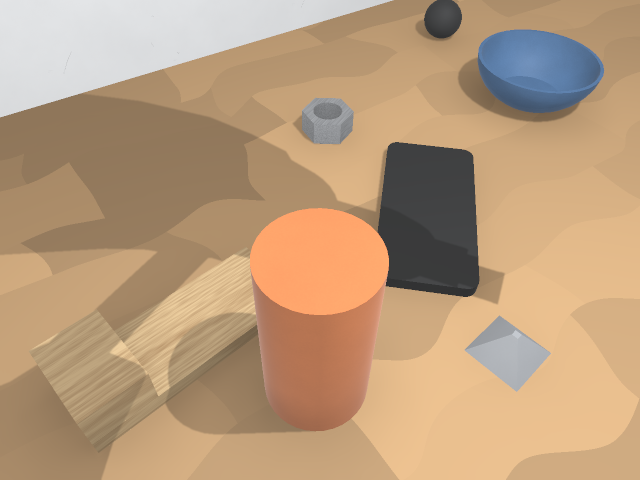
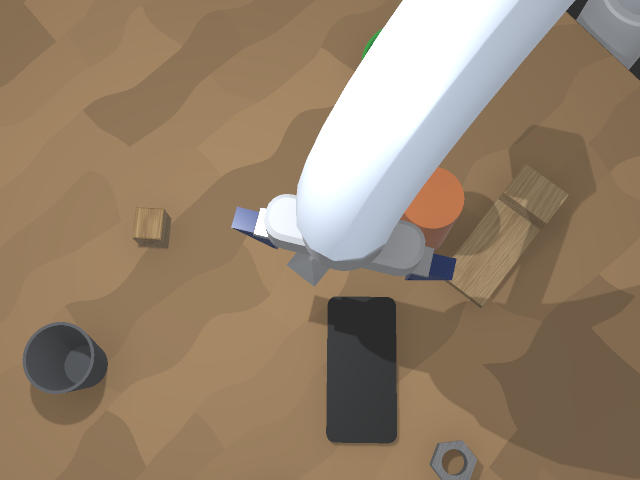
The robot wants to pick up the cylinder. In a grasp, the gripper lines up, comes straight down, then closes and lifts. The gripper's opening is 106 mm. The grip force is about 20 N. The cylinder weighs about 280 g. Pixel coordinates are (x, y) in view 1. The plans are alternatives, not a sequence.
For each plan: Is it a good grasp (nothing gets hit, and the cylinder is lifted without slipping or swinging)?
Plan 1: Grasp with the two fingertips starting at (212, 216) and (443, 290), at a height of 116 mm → No.
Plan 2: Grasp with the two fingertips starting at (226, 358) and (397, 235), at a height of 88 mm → Yes.
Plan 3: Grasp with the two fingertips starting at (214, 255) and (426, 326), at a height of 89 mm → Yes.
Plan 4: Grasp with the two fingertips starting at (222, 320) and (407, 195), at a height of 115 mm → No.
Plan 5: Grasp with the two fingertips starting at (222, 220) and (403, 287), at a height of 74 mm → No.
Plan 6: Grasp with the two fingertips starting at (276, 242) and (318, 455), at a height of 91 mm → No.
